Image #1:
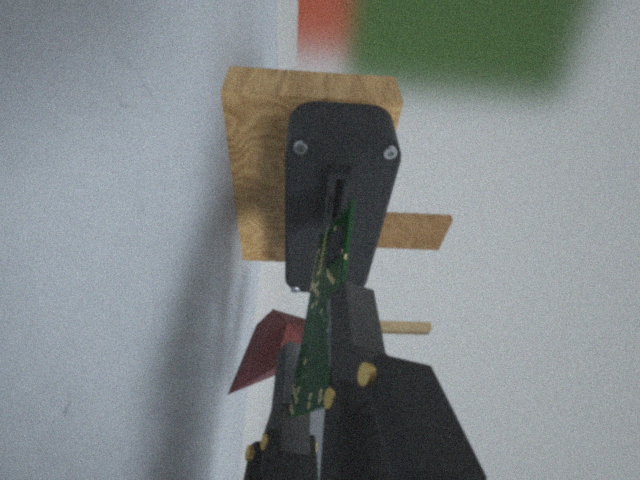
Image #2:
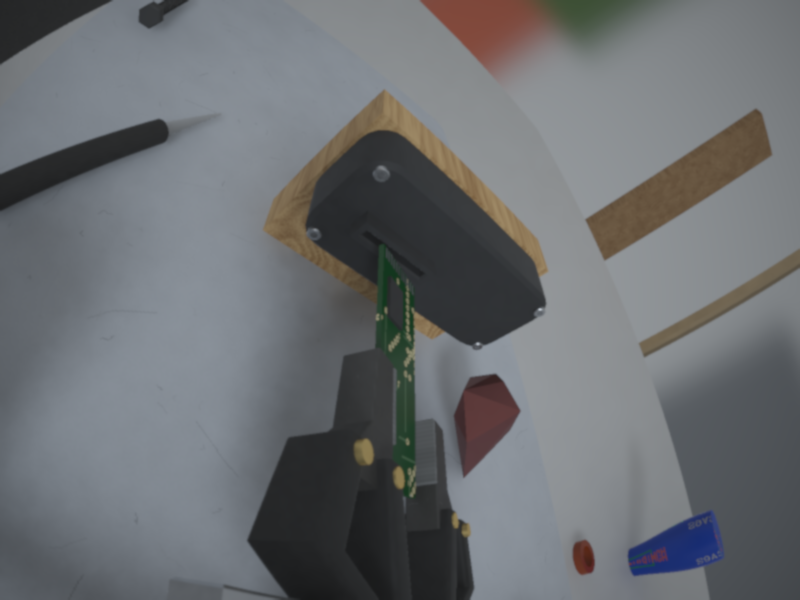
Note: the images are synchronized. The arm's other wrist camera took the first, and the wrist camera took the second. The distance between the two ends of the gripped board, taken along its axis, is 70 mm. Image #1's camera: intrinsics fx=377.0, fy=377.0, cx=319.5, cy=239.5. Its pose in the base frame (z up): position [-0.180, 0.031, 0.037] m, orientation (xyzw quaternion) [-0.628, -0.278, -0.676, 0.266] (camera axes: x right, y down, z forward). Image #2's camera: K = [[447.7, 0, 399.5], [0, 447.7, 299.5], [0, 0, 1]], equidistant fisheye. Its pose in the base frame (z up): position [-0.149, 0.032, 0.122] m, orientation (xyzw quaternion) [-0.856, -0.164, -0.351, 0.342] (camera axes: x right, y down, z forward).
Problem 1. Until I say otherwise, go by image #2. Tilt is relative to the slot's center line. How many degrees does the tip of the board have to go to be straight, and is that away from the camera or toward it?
11°, away from the camera
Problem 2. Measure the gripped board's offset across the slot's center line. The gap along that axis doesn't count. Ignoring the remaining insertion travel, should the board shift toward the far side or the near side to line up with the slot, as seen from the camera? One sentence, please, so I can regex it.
It should shift toward the near side.
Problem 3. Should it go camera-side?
Yes.
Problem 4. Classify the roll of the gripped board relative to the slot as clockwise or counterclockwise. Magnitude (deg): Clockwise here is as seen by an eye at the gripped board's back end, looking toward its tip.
clockwise, 23 deg
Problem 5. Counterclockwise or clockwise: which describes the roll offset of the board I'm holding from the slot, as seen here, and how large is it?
Clockwise, 23°.
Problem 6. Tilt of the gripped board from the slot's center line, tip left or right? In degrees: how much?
right, 1 deg
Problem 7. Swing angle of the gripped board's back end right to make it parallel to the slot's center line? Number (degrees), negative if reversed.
1
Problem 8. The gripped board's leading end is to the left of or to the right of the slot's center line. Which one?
right
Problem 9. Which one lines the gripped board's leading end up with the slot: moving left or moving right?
left
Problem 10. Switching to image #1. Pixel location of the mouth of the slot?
(336, 207)
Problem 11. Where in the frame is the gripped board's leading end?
(336, 217)
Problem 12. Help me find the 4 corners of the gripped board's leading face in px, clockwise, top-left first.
(351, 198), (355, 199), (323, 234), (320, 232)
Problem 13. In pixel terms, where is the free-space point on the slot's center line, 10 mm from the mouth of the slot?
(337, 225)
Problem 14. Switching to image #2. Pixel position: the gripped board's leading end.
(398, 267)
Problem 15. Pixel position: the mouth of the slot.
(394, 256)
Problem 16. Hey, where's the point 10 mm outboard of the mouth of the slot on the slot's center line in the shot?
(394, 278)
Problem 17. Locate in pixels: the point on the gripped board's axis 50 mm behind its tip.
(396, 420)
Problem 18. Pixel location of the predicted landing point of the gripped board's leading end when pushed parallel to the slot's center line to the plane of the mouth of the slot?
(398, 258)
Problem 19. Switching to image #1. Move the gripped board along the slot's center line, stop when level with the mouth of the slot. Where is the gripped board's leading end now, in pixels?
(336, 209)
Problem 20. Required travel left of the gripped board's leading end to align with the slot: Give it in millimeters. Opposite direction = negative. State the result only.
-0.1
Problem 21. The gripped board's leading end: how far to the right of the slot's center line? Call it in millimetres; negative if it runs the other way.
-0.1
